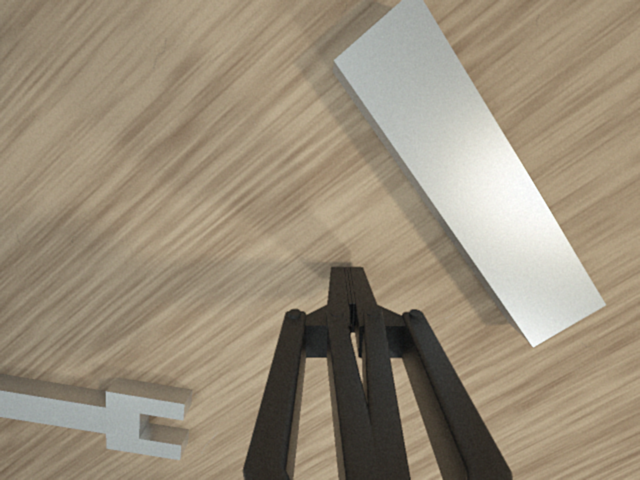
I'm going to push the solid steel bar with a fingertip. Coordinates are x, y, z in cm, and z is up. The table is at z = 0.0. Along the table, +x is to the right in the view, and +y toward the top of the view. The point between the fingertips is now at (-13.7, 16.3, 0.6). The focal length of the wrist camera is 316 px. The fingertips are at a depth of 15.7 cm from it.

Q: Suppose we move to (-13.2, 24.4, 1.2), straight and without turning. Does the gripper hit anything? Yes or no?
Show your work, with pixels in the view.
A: Path of the gripper's tip: (346, 279) to (365, 101)
Height above the table: 0.6 cm to 1.2 cm
After 6.3 cm, a finger hits the solid steel bar at (384, 130).
Answer: Yes

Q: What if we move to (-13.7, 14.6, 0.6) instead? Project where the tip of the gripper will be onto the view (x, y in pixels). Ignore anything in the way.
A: (345, 311)

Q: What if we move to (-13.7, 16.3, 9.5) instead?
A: (371, 441)
